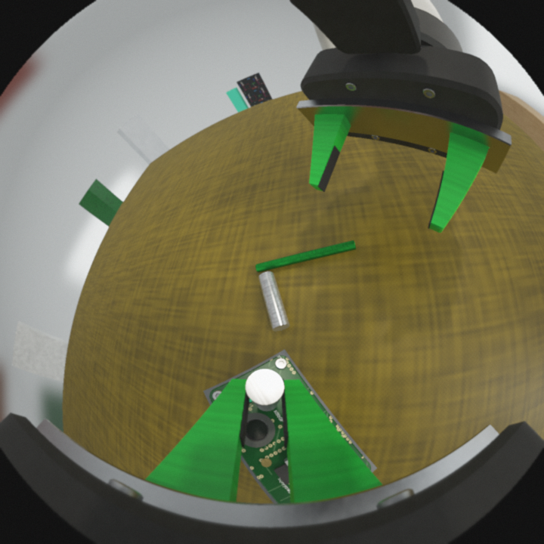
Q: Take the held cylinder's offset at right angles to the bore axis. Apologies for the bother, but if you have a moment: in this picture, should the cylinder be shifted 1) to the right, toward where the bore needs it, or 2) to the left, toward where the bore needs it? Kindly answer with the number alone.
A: 2

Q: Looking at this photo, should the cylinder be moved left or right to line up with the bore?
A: It should be moved left.

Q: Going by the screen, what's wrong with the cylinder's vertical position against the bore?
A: It's high

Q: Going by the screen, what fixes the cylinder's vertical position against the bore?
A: Bring it lower
